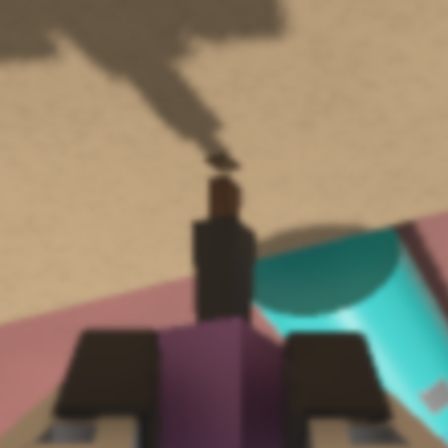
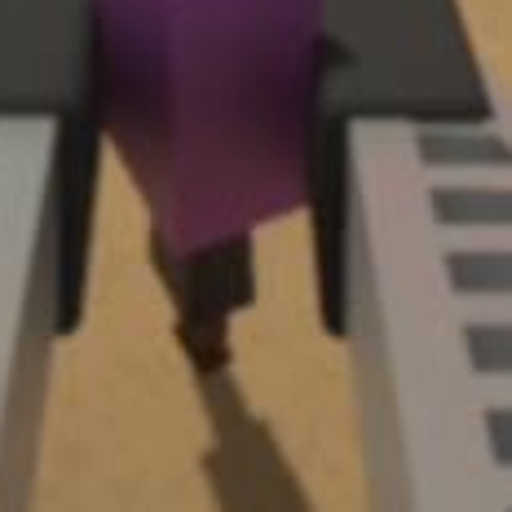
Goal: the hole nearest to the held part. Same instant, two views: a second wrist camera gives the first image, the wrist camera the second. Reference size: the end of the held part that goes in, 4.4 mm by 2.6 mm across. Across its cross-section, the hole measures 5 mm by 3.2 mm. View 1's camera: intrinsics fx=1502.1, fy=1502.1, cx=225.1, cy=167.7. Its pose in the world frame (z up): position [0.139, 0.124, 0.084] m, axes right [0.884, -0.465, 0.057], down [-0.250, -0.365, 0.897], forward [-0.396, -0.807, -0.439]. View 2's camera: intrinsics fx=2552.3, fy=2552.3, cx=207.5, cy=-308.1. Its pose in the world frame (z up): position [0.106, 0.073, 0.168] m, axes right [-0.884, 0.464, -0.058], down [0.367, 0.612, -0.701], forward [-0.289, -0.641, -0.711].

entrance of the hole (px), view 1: [223, 163]
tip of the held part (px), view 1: [224, 182]
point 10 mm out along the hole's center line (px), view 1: [228, 243]
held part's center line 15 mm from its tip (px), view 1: [223, 307]
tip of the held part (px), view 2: [200, 324]
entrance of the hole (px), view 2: [203, 341]
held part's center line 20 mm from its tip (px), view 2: [202, 146]
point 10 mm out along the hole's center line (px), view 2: [194, 265]
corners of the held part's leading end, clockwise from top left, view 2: [171, 306], [204, 293], [230, 342], [197, 355]
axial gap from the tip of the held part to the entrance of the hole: 2 mm
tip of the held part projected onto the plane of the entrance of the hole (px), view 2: [202, 341]
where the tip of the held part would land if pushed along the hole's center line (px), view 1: [223, 163]
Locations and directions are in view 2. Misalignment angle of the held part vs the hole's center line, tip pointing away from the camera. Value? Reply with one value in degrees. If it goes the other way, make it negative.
-3
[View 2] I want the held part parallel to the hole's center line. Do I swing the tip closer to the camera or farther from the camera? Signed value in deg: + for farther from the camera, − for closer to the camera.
3
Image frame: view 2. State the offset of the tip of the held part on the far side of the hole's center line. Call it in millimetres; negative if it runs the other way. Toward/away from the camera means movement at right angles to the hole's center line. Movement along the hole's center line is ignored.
0
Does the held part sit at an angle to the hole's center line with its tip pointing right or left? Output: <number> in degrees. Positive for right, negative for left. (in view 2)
-4
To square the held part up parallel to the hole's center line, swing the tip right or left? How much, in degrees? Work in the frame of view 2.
4 degrees right
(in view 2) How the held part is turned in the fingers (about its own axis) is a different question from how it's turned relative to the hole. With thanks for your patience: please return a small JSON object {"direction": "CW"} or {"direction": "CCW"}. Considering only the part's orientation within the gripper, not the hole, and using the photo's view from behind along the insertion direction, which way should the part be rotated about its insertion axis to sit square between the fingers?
{"direction": "CW"}
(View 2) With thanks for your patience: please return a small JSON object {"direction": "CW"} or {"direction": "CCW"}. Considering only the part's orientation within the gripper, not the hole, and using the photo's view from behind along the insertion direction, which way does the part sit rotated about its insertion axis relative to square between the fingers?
{"direction": "CCW"}
